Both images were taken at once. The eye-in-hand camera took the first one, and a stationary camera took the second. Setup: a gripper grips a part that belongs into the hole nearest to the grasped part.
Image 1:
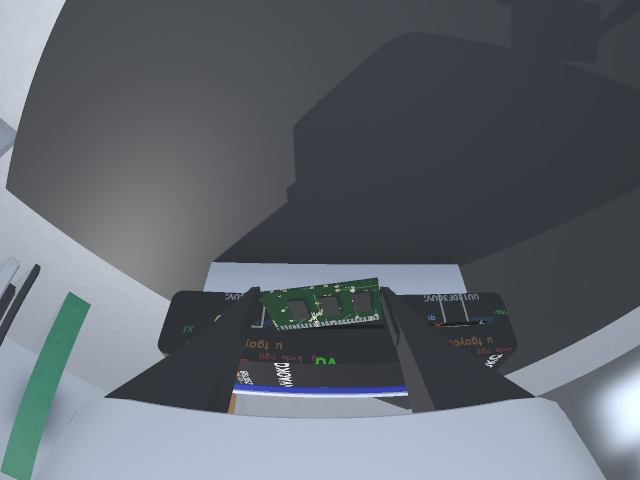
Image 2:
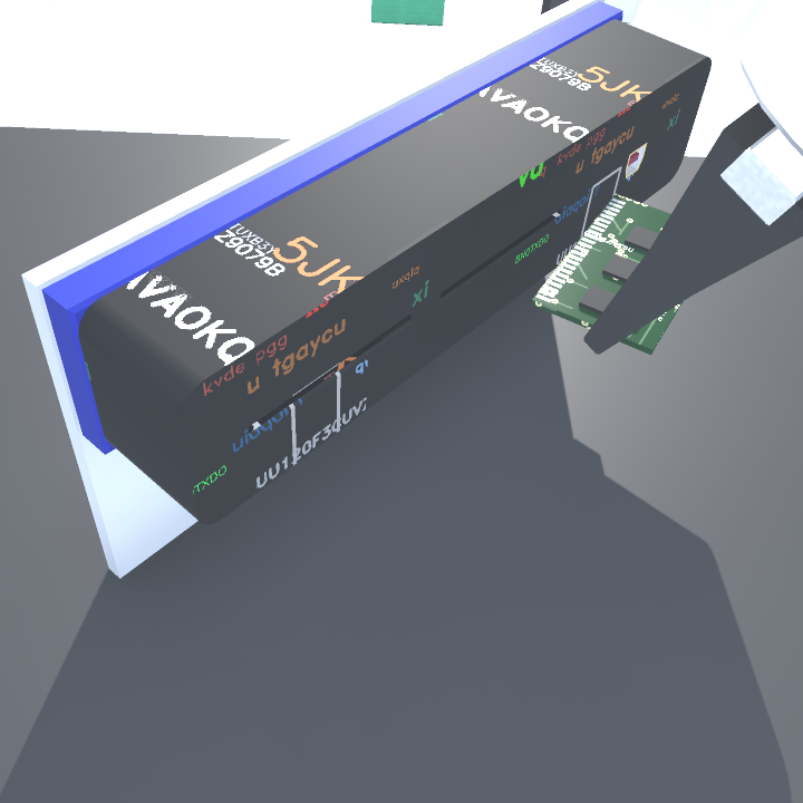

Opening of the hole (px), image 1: [335, 326]
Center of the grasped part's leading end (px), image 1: [329, 324]
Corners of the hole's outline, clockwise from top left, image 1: [288, 323], [383, 324], [383, 327], [287, 327]
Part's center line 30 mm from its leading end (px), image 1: [316, 286]
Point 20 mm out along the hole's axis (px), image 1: [337, 305]
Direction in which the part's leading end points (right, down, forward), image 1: [0.19, 0.71, 0.68]
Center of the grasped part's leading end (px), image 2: [575, 245]
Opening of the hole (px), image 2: [506, 252]
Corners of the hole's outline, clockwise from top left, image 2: [442, 293], [564, 208], [562, 215], [441, 300]
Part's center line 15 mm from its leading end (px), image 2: [631, 267]
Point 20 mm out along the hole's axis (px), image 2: [568, 287]
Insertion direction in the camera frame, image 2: [-0.74, -0.52, 0.43]
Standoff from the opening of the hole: 17.1 mm
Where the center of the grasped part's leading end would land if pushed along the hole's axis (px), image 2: [520, 215]
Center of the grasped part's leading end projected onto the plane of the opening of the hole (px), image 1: [328, 341]
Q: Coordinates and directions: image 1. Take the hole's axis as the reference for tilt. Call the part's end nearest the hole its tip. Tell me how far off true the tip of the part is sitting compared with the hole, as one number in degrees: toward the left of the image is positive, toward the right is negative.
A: -11°
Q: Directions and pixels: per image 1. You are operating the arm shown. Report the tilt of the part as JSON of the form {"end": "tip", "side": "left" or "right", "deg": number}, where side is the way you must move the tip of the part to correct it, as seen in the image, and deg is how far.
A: {"end": "tip", "side": "left", "deg": 11}
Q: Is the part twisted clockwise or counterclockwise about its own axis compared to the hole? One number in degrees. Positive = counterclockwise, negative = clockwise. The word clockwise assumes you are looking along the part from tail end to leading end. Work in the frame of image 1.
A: 1
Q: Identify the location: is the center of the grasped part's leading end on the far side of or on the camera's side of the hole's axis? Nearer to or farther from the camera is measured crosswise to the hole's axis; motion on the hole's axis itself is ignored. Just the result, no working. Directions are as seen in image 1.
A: Camera's side
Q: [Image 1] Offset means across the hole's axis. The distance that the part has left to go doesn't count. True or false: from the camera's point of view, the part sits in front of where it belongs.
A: True
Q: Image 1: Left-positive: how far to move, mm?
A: -3.5 mm
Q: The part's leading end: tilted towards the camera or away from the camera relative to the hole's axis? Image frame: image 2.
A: Towards
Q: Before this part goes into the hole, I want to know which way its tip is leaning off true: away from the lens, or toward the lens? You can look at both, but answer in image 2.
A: Toward the lens
